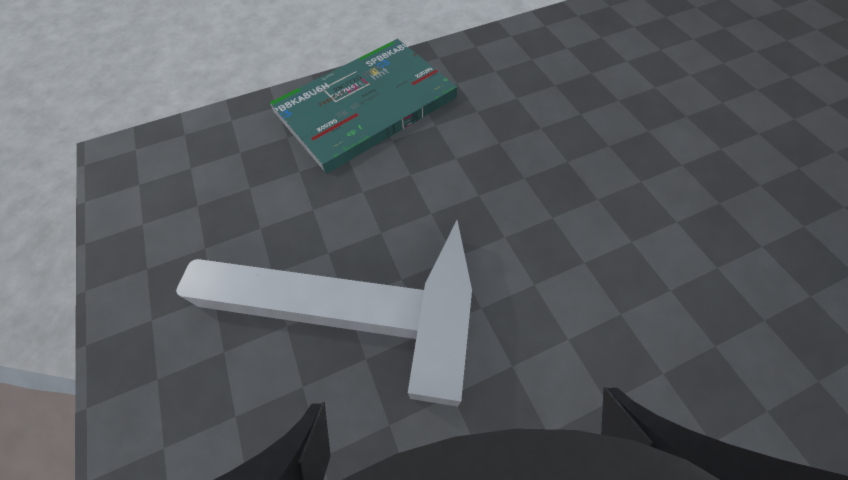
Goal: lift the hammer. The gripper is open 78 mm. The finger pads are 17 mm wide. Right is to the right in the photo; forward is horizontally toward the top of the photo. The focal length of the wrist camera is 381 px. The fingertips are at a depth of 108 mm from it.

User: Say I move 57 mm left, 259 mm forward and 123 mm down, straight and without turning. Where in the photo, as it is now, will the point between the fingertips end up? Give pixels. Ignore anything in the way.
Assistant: [375, 109]

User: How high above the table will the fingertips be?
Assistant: 3 mm

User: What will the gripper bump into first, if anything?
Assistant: The notebook

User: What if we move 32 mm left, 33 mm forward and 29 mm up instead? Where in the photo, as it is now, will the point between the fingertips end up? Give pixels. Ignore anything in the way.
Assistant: [344, 273]

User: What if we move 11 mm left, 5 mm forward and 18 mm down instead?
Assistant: [425, 406]
